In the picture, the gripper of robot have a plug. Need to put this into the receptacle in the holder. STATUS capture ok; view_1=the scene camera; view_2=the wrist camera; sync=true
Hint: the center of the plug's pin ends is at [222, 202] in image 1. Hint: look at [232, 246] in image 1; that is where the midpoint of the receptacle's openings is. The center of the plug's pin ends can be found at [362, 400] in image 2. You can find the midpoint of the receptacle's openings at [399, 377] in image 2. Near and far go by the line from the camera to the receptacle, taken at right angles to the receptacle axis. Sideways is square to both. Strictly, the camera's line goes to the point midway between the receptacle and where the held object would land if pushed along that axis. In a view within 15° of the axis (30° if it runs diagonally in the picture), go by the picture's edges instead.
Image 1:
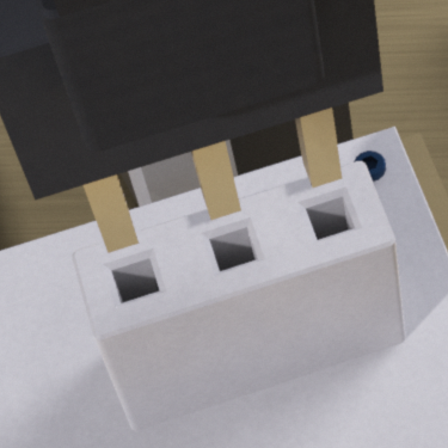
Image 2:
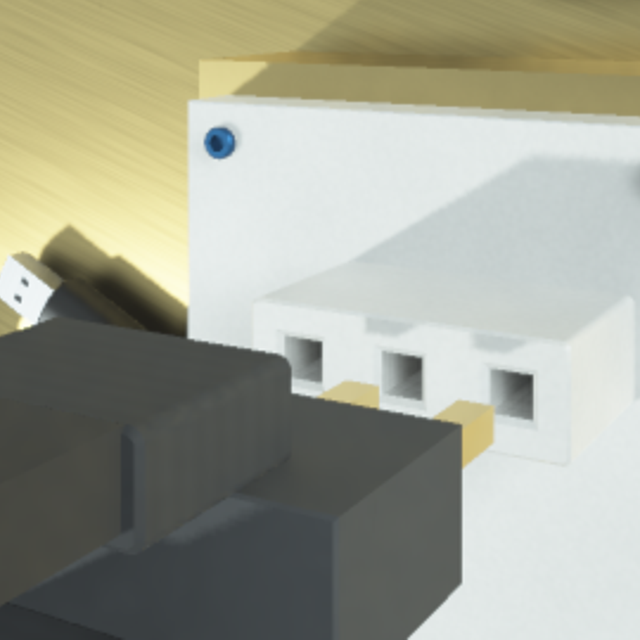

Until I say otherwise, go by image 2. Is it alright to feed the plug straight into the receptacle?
Yes. It's lined up and straight, so push it straight in.
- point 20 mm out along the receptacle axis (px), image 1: [209, 152]
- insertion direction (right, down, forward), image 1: [0.06, 0.58, 0.81]
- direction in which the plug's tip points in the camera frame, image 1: [0.06, 0.58, 0.81]
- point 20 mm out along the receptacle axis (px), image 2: [316, 428]
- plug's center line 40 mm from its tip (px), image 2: [144, 532]
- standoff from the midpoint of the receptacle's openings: 9.6 mm
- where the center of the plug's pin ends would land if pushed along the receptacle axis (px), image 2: [399, 377]
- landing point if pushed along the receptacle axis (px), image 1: [232, 246]
